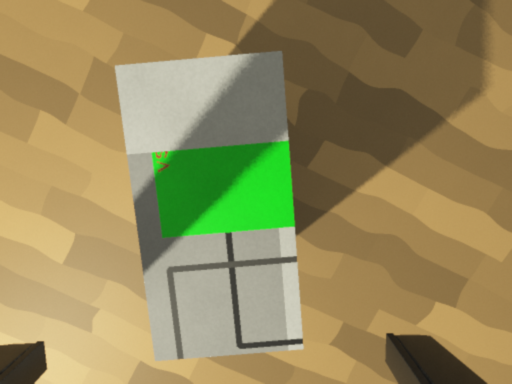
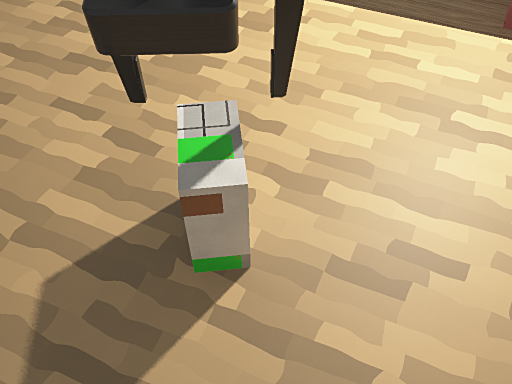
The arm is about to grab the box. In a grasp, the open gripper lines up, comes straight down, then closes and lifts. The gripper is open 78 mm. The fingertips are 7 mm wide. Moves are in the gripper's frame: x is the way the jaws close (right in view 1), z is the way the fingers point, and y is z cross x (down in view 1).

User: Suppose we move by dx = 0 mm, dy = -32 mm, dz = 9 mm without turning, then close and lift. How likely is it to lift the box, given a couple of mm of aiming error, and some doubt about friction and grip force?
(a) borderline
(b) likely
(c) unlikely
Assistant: a

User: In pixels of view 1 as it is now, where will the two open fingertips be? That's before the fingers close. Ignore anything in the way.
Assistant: (55, 210) and (375, 203)

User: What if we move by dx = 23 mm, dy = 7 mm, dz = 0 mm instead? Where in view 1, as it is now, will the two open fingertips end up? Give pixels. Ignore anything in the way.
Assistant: (147, 379) and (481, 371)

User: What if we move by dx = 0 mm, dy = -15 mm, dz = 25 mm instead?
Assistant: (92, 257) and (355, 251)
